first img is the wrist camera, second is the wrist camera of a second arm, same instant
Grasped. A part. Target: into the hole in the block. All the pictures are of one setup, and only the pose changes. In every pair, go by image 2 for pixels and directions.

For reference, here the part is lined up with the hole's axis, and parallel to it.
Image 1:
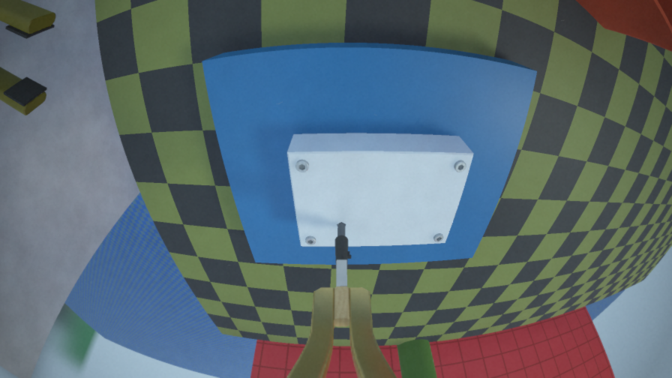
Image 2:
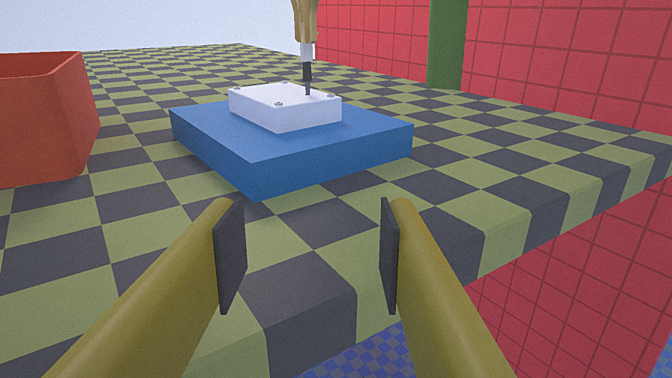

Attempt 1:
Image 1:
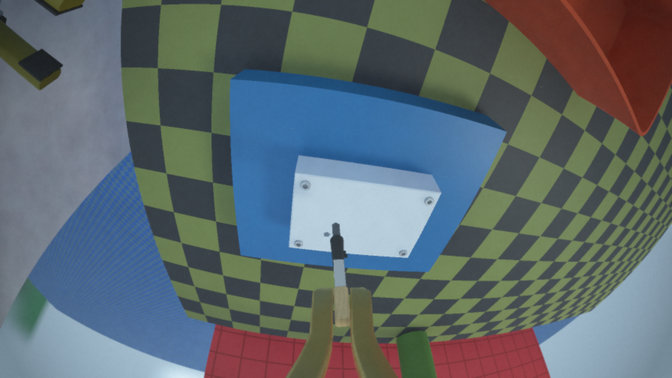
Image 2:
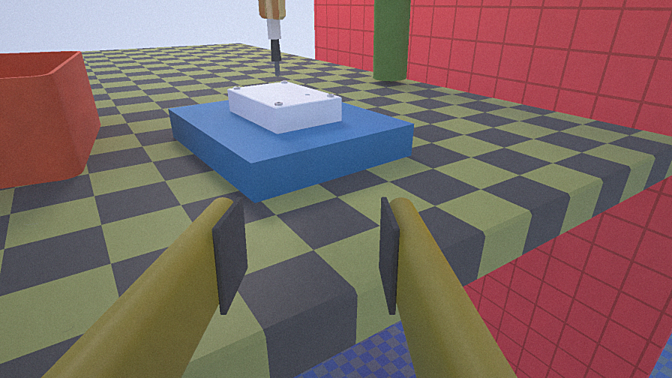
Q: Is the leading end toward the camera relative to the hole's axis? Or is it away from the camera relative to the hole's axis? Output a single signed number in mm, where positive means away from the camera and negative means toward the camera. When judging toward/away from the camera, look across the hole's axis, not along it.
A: -11
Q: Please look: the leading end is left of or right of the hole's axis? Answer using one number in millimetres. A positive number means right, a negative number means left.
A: -20
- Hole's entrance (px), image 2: [307, 94]
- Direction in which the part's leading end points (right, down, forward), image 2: [0.02, 0.91, 0.41]
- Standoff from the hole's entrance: 15 mm
